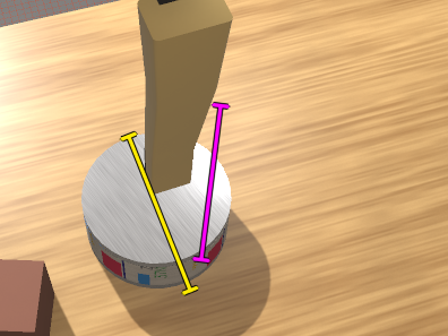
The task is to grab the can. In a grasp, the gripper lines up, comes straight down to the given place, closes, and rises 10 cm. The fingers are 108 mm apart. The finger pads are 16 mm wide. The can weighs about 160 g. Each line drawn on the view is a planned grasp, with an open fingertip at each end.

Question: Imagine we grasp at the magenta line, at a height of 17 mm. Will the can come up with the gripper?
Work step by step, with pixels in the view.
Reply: Open fingertips: [201, 259] and [220, 105]
Way in: a finger hits the can at [205, 247].
Answer: No.
